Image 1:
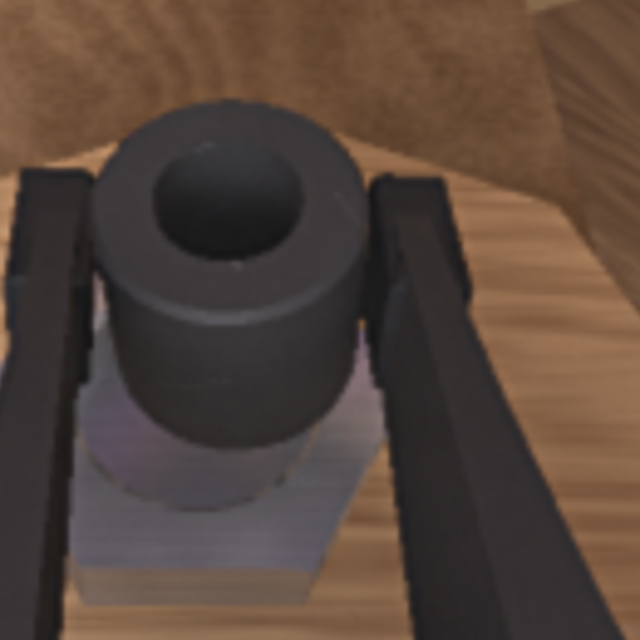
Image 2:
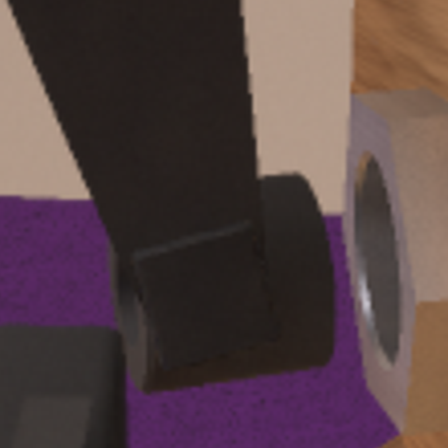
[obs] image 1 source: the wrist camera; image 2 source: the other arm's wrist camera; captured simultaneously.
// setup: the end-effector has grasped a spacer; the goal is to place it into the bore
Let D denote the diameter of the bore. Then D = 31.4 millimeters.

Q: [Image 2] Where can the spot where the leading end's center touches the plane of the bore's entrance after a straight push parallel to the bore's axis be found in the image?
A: (370, 263)
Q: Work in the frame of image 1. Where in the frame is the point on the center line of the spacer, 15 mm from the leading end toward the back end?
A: (231, 268)
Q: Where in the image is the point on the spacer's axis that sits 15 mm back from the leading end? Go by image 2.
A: (212, 283)
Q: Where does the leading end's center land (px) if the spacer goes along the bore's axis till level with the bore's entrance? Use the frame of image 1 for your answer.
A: (231, 375)
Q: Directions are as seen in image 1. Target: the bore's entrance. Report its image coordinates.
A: (196, 385)
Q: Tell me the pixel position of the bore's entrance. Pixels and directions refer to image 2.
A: (376, 260)
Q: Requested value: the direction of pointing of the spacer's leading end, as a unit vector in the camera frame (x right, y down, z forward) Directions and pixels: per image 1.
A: [0.05, 0.67, 0.74]
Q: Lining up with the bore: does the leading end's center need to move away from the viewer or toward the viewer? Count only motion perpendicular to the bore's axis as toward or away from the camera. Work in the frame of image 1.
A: toward
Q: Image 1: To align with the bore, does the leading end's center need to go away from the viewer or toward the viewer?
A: toward
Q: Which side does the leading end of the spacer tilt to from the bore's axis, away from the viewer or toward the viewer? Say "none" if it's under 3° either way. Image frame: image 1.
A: none
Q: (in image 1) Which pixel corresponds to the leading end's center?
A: (235, 336)
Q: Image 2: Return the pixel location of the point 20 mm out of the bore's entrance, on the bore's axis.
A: (244, 273)
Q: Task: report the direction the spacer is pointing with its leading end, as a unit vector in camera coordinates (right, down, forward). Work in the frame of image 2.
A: [0.95, -0.13, 0.27]
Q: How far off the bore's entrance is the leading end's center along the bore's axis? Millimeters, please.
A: 9.7 mm
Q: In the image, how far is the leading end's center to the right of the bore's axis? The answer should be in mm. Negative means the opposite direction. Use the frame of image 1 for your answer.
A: 4.4
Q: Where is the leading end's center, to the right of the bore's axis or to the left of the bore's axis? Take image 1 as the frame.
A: right
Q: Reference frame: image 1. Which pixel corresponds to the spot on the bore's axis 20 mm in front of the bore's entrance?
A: (203, 302)
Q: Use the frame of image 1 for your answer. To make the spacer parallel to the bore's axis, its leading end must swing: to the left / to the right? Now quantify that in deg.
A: 6° left
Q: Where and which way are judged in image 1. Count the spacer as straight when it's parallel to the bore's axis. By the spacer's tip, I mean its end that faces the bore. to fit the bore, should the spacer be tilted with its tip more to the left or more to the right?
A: left
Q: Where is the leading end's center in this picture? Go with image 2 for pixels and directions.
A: (308, 269)
